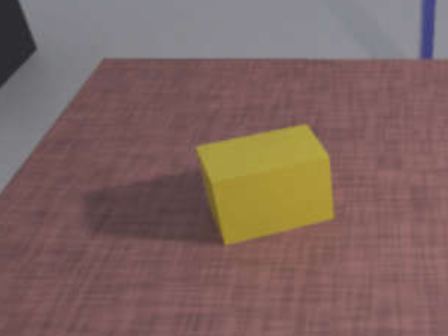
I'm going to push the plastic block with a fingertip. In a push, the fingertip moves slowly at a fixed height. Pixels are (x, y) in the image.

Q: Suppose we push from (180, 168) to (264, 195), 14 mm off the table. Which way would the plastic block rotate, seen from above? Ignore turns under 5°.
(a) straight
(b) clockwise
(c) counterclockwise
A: c
